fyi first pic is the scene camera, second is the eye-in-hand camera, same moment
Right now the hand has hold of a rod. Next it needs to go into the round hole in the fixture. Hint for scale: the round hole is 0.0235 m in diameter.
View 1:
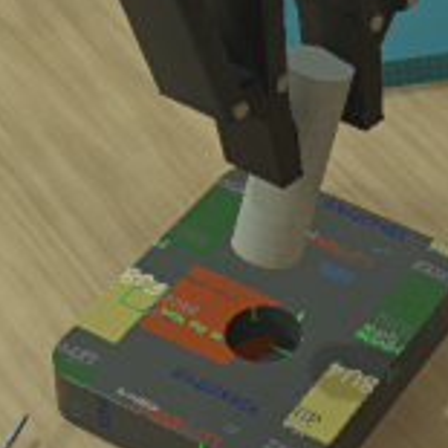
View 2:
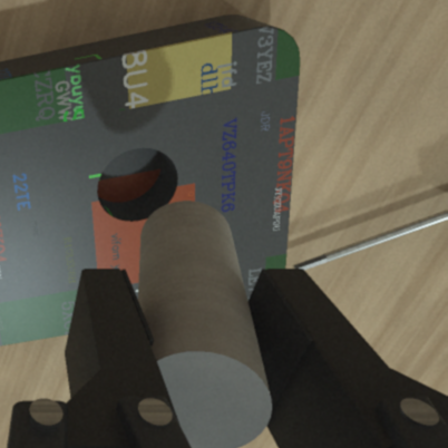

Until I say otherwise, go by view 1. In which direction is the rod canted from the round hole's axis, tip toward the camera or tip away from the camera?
Toward
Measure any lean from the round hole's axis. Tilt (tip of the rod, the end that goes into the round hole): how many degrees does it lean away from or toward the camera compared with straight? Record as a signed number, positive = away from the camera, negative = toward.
-13°
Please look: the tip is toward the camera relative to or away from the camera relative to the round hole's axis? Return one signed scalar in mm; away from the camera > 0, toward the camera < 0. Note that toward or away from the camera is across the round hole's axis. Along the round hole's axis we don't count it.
-1.0
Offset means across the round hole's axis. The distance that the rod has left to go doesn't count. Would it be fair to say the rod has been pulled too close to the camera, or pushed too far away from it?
pulled
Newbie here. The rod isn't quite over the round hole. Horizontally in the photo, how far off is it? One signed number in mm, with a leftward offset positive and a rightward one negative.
-1.0 mm
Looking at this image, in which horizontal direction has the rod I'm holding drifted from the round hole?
To the right.
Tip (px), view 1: (266, 249)
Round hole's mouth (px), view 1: (263, 333)
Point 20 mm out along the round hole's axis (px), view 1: (263, 286)
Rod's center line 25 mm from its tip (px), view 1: (286, 175)
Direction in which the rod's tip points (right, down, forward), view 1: [-0.28, 0.86, 0.42]
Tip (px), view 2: (184, 239)
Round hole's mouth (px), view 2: (137, 185)
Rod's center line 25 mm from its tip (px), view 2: (189, 291)
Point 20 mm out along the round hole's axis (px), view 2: (160, 215)
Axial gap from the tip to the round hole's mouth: 36.4 mm
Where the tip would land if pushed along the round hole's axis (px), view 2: (138, 181)
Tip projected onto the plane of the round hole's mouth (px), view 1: (266, 336)
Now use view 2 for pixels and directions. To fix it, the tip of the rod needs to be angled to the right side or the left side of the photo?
It needs to be angled to the left side.
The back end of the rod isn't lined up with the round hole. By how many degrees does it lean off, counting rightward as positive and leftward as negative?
-19°
